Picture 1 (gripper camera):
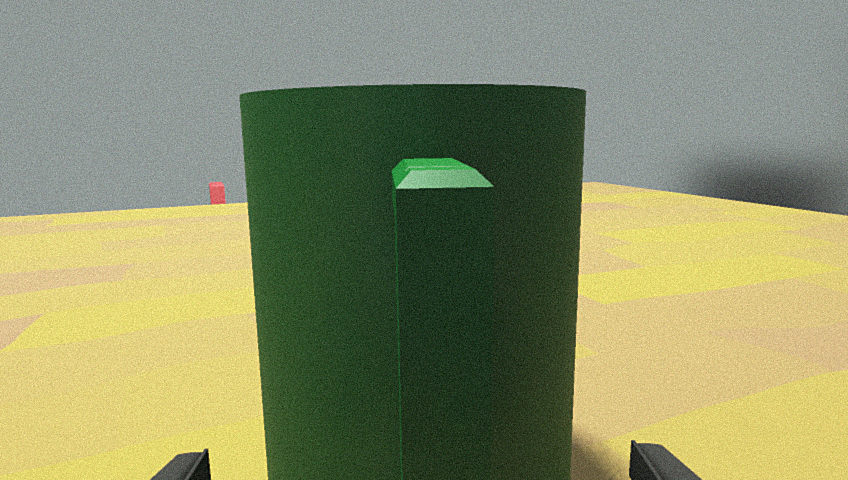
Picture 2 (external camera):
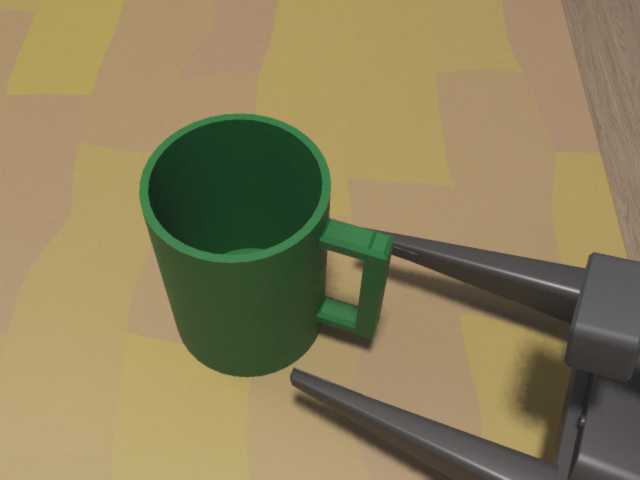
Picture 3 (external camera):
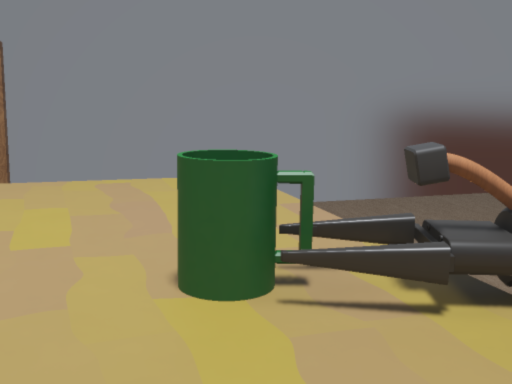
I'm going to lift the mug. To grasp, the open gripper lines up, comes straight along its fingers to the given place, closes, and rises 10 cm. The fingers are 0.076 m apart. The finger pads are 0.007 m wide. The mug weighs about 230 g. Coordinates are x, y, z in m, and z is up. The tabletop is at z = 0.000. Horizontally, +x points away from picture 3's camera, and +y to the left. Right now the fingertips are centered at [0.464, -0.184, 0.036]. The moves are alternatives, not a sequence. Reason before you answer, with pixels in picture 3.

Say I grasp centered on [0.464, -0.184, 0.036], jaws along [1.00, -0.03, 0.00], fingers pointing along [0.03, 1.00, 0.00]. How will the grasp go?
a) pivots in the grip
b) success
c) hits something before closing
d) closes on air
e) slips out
Open fingertips: [280, 255] and [278, 229]
Their height above the table: 0.036 m
Way in: clear.
The fingers overlap it by 0.025 m from their tips.
Width at the pads: 0.011 m
Once gripped, the pads press on it head-on.
Weight: about 230 g
Center of mass: [235, 228]
The pads can hold that.
Answer: b

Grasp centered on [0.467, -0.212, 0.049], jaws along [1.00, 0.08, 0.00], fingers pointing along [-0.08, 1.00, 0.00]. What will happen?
Open fingertips: [308, 213] and [325, 236]
Their height above the table: 0.049 m
Way in: clear.
Between the pads: nothing. They close 0.003 m short of it.
Answer: The fingers miss it, and close on air.

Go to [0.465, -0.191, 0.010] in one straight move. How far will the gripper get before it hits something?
Path of the gripper's tip: [279, 241] to [287, 272]
Height above the table: 0.036 m to 0.010 m
After 0.006 m, the body of the gripper hits the table at [506, 291].
Answer: About 0.006 m

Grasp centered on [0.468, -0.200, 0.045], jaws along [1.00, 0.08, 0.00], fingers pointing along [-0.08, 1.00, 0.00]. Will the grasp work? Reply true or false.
Open fingertips: [294, 217] and [309, 240]
Their height above the table: 0.045 m
Way in: clear.
The fingers overlap it by 0.008 m from their tips.
Width at the pads: 0.011 m
Once gripped, the pads press on it head-on.
Weight: about 230 g
Center of mass: [235, 228]
The pads can hold that.
Answer: true

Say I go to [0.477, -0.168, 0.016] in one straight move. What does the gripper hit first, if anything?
Path of the gripper's tip: [279, 241] to [259, 259]
Height above the table: 0.036 m to 0.016 m
After 0.009 m, the body of the gripper hits the table at [495, 289].
Answer: The table
